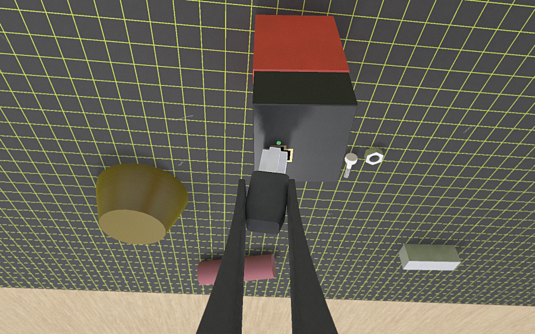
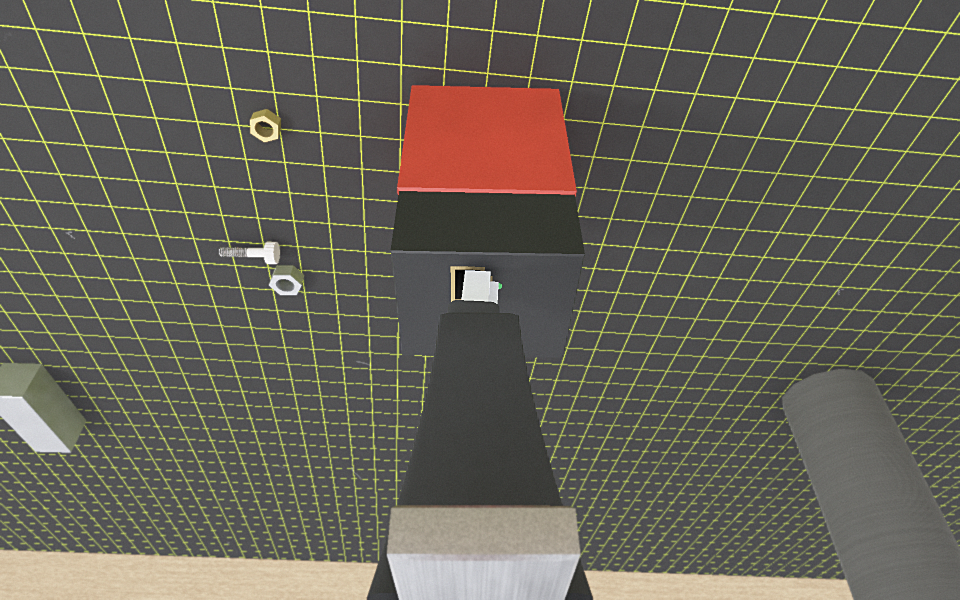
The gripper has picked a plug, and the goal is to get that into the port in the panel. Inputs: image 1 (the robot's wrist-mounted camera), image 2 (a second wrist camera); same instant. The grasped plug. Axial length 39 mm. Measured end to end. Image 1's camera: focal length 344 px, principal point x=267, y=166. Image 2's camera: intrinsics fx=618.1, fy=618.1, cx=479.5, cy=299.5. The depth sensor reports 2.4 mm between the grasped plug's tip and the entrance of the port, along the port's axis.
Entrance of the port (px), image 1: x=277, y=155
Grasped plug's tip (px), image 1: x=275, y=154
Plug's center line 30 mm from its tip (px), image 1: x=265, y=208
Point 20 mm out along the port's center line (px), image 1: x=278, y=187
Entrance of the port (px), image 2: x=467, y=285
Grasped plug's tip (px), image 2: x=477, y=287
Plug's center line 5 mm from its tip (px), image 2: x=476, y=299
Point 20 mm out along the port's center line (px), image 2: x=466, y=342
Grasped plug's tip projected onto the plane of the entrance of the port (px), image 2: x=477, y=281
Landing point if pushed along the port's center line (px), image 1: x=275, y=151

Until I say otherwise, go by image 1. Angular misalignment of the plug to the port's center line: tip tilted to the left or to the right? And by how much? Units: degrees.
Right, 9°

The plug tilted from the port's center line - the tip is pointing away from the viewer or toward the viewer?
Toward

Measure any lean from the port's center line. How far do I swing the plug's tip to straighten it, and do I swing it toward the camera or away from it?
3°, away from the camera

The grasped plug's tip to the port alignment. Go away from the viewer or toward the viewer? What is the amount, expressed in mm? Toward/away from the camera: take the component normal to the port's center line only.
Away, 2.8 mm

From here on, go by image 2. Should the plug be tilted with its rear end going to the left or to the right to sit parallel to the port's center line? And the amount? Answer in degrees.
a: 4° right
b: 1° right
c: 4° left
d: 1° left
a

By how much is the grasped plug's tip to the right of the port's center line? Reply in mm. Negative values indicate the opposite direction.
+2.8

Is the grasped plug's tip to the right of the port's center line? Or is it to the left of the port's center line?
Right
